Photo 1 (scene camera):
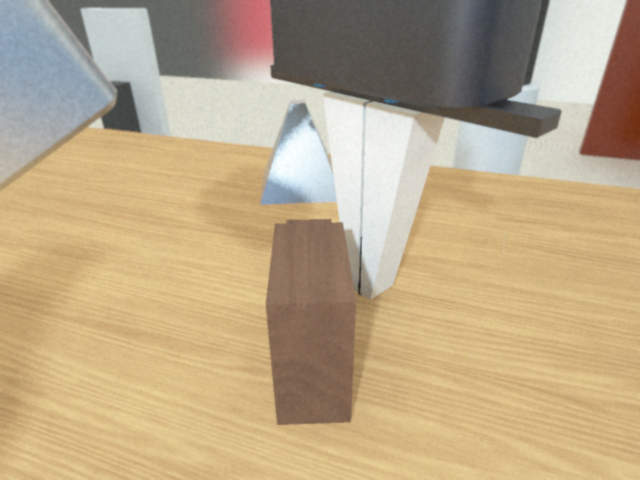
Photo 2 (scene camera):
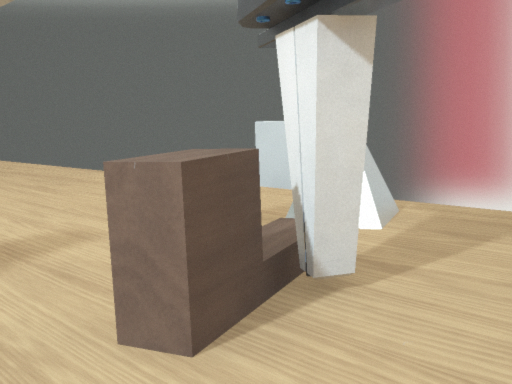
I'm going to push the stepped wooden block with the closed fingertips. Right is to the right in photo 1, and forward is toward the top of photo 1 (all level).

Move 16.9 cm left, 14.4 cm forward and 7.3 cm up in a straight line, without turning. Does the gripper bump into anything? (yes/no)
yes
